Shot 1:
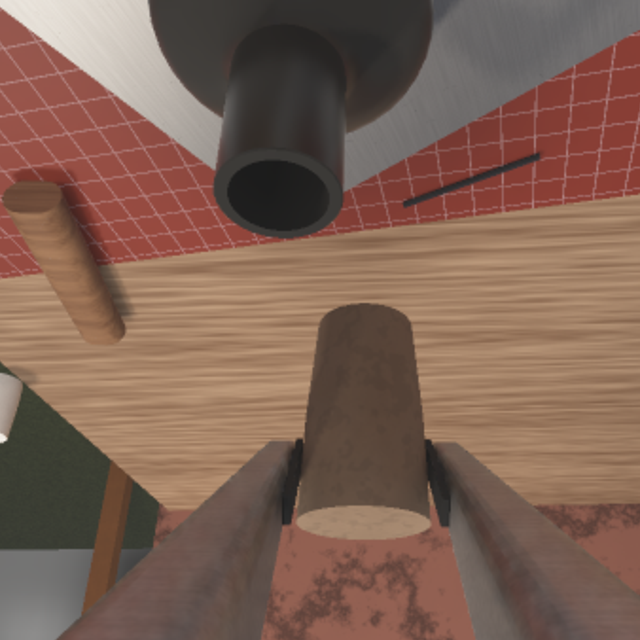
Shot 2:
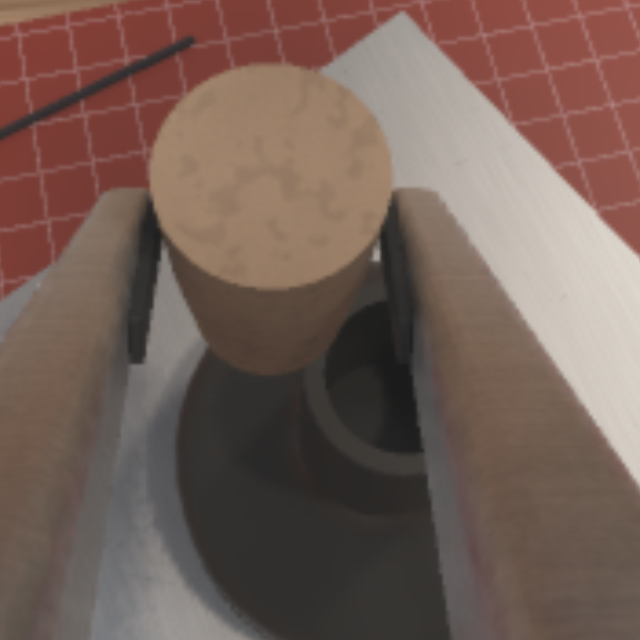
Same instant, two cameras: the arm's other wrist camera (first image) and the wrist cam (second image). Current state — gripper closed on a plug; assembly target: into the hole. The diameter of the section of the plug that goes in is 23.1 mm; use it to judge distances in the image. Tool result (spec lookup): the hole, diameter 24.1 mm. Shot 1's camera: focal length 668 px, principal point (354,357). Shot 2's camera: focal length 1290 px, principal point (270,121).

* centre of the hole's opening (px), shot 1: (278,197)
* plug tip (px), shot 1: (365,328)
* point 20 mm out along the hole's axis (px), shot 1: (273,266)
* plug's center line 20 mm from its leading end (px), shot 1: (364,415)
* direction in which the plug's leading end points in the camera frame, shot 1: [0.02, -0.88, 0.47]
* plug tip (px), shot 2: (268,299)
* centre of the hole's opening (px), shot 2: (402,374)
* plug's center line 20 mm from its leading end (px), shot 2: (269,246)
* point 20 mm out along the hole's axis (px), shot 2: (415,339)
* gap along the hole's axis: 35.2 mm
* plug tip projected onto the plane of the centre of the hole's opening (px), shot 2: (269,367)
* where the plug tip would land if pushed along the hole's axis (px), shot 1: (365,202)

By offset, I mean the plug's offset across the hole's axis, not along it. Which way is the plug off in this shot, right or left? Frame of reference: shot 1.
It's off to the right.

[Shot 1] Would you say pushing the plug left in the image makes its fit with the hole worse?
No

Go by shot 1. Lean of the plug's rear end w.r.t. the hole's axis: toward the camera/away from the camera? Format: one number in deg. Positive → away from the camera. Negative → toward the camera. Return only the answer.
+1

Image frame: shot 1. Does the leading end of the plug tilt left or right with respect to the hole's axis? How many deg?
0 degrees

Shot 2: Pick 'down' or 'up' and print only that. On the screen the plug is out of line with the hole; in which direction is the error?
up

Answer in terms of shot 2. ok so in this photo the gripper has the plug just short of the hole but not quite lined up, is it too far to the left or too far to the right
too far to the left
